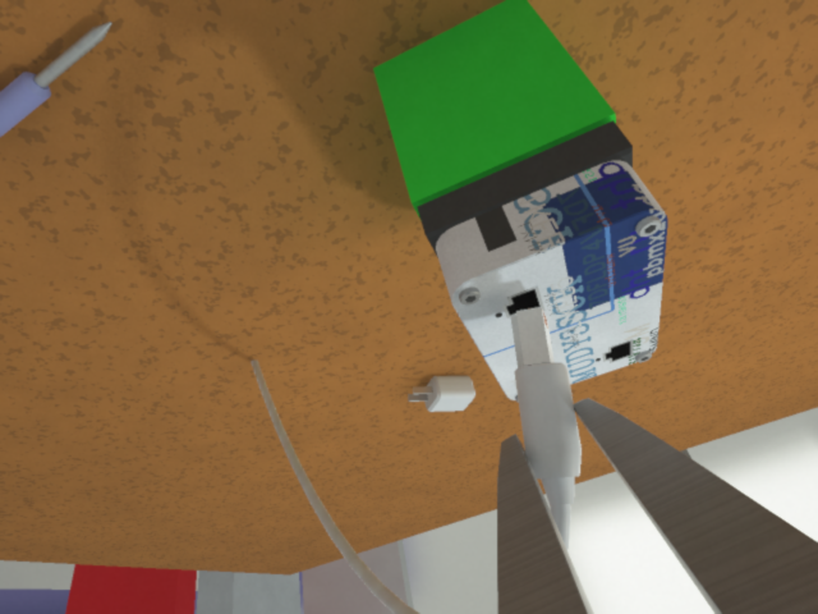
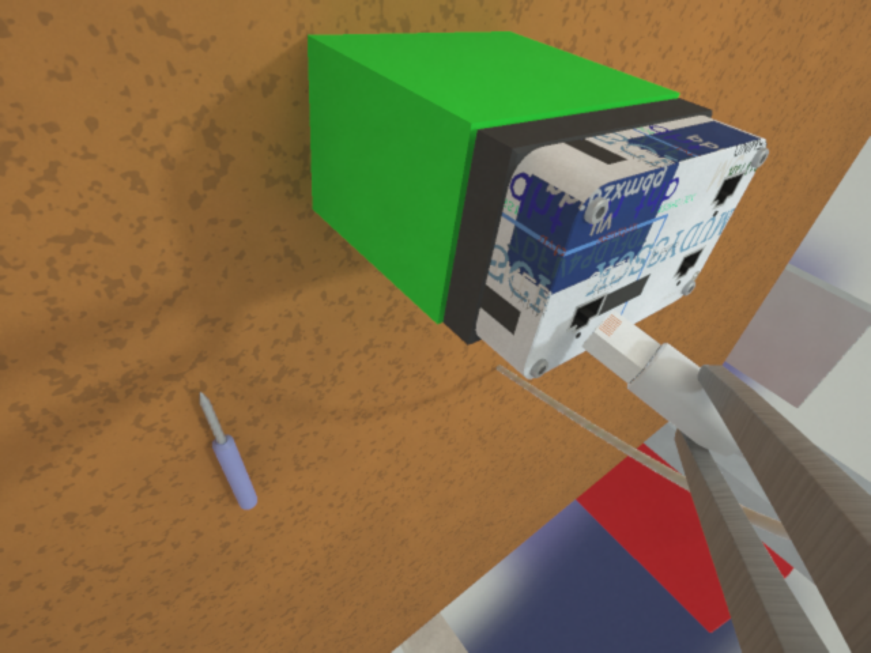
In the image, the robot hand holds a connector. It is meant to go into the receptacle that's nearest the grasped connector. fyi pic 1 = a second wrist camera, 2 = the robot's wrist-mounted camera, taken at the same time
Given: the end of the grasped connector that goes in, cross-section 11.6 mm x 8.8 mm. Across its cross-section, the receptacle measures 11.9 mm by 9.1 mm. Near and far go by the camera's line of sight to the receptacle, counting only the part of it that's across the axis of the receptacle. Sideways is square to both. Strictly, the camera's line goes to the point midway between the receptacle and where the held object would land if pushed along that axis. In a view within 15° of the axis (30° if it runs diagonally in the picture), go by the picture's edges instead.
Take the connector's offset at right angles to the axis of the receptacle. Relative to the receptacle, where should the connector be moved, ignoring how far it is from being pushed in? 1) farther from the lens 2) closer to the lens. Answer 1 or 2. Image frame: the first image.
1

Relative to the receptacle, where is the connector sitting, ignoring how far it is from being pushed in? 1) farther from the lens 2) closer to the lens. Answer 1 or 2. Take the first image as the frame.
2

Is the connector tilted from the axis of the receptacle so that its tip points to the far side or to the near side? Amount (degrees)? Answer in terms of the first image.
Near side, 13°

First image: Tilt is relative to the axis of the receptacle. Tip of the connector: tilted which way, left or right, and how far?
13° to the right

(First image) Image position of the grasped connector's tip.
(532, 314)

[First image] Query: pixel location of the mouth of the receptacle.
(526, 304)

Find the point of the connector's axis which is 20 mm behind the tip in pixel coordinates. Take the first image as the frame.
(543, 387)

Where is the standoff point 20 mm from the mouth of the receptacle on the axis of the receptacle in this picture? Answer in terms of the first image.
(551, 363)

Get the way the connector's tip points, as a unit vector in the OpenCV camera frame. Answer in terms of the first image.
[-0.07, -0.94, 0.33]

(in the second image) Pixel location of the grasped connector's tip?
(597, 327)

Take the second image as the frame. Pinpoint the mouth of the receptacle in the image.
(587, 311)

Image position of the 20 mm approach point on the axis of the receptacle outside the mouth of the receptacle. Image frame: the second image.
(649, 355)

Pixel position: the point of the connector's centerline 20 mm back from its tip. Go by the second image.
(662, 377)

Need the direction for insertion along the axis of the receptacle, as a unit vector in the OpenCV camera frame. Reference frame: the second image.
[-0.61, -0.57, 0.55]

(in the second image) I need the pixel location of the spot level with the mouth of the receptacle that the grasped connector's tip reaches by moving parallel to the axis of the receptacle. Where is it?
(579, 315)

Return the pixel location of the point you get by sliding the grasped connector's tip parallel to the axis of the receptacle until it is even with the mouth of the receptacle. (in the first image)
(525, 297)
